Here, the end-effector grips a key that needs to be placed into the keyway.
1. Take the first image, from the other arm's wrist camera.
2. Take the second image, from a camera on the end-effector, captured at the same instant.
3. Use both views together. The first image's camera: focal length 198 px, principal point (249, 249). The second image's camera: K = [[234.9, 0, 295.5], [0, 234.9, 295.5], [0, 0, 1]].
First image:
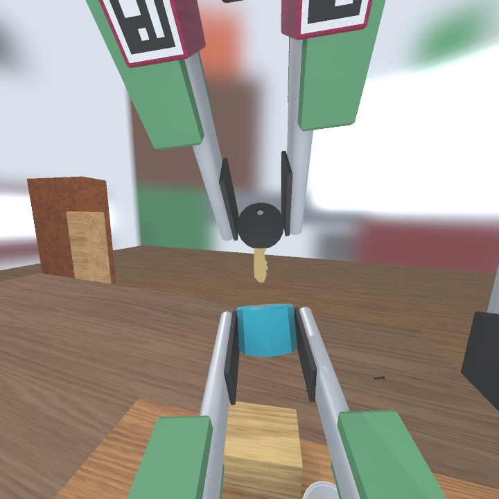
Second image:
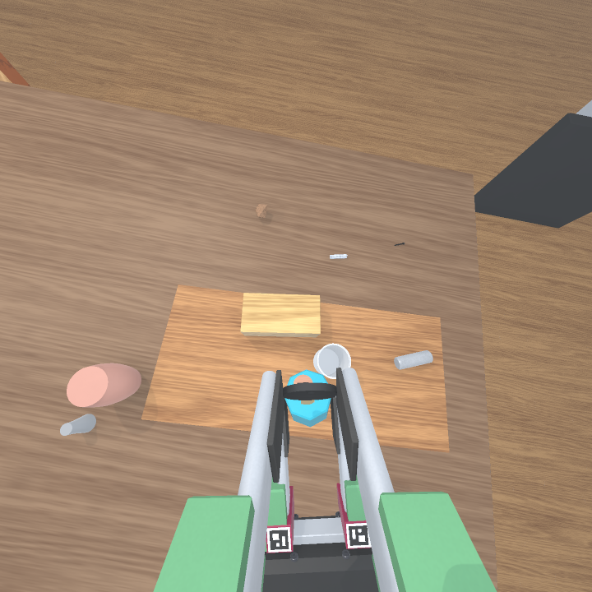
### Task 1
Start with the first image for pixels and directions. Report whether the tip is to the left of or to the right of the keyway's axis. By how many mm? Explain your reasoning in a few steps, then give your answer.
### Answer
Tip at (261, 282), keyway at (260, 305)
Gap along the axis ≈ 13.6 mm
Pushed straight in, it lands at (263, 306)
Its miss has a component of 3.1 px to the right
Scale that way ≈ 1.67 px/mm
Offset = 3.1 / 1.67 = 1.9 mm
Answer: right, 1.9 mm

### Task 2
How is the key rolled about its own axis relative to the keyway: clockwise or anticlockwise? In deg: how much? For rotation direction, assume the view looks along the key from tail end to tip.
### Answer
clockwise, 2°

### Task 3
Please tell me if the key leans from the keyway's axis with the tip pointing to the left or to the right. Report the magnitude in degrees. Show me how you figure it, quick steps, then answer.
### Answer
Tip at (261, 282)
30 mm back along its center line: (260, 230)
If it were straight, that would be at (257, 232)
The difference has a component of 2.8 px to the right
At about 1.67 px/mm, that's 2.8 / 1.67 = 1.7 mm
Its tail end leans asin(1.7 / 30) = 3° that way, so its tip points to the left
Answer: left, 3°

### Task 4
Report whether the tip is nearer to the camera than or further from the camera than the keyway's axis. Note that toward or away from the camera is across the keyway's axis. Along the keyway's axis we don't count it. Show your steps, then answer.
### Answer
The first image: tip at (261, 282), keyway at (260, 305)
The second image: tip at (307, 402), keyway at (303, 384)
Let g be the gap along the axis, d the offset away from the first image's camera, and s the offset to the right in the first image
s ≈ 1.8 mm
In the first image it looks 12.8 mm out along the axis: 1.0 g + 0.05 d = 12.8
In the second image it looks -10.8 mm out along the axis: 0.32 g + 0.95 d - 0.04 s = -10.8
Solving: g = 13.6 mm, d = -15.9 mm
Answer: nearer

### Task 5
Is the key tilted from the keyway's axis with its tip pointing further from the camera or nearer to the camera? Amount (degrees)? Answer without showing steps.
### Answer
further, 7°

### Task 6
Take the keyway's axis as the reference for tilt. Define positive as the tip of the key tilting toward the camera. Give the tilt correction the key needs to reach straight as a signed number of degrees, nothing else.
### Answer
7
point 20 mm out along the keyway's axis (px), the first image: (257, 274)
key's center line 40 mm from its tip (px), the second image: (310, 389)
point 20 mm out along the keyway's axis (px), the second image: (301, 374)
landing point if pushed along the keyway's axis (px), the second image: (307, 408)

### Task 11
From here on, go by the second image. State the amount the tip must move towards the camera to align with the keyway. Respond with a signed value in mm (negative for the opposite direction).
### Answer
-15.9

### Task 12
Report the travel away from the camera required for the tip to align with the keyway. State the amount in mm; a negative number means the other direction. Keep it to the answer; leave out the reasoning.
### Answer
15.9
